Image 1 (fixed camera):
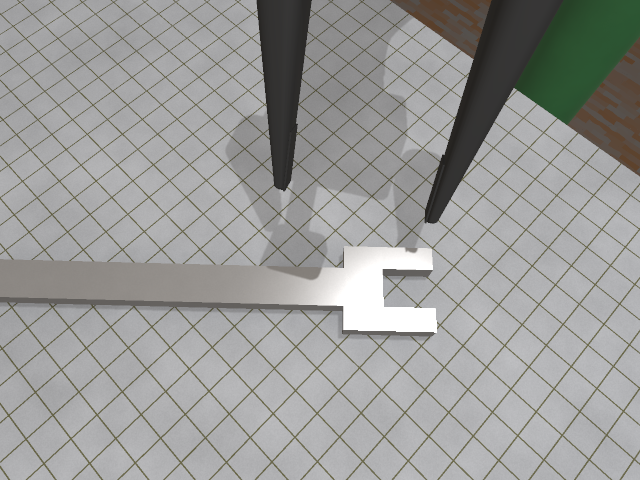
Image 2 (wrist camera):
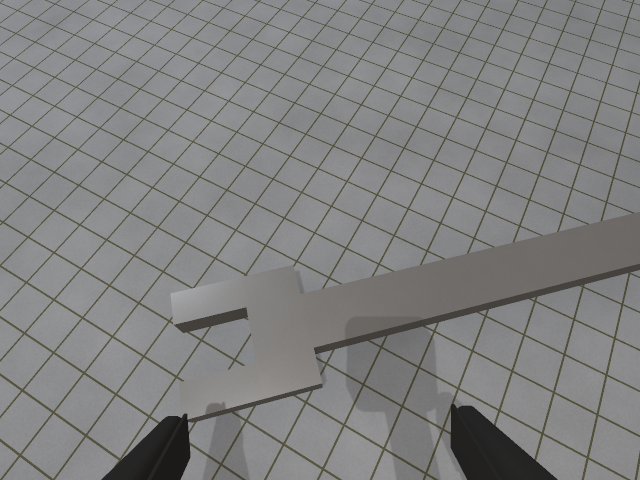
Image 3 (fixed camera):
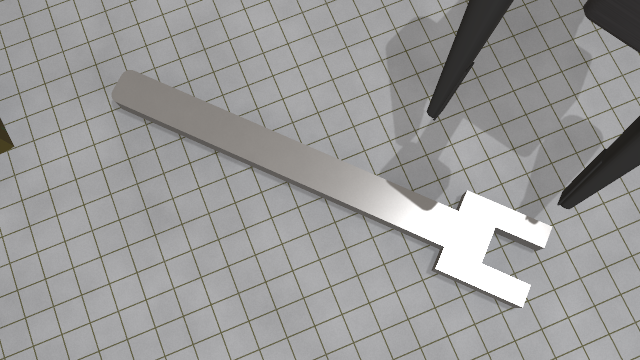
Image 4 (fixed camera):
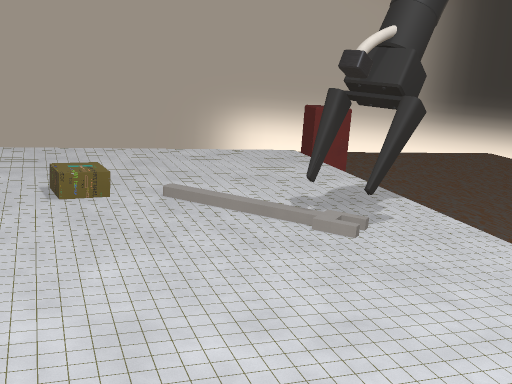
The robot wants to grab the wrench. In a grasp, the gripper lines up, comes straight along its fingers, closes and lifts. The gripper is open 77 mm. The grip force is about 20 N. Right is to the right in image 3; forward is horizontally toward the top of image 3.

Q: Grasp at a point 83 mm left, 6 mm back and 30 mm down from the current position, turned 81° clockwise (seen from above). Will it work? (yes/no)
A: yes
